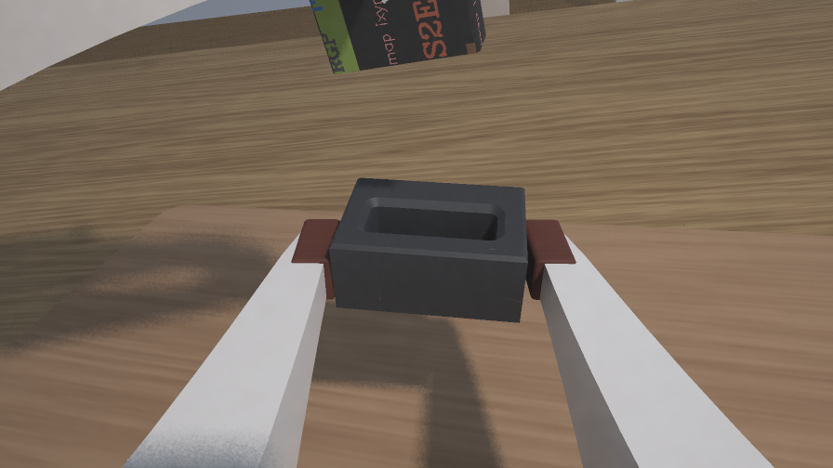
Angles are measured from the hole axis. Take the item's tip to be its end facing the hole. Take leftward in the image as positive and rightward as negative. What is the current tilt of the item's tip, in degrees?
-13.0°
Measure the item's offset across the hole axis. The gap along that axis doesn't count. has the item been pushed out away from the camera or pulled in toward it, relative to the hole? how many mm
pulled in toward the camera, 3.3 mm
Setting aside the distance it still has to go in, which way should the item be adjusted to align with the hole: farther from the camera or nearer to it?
Farther
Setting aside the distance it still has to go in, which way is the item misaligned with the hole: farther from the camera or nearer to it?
Nearer
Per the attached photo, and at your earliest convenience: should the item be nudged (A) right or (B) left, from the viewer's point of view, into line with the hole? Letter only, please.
A
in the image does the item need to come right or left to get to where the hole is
right
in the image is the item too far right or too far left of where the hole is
too far left
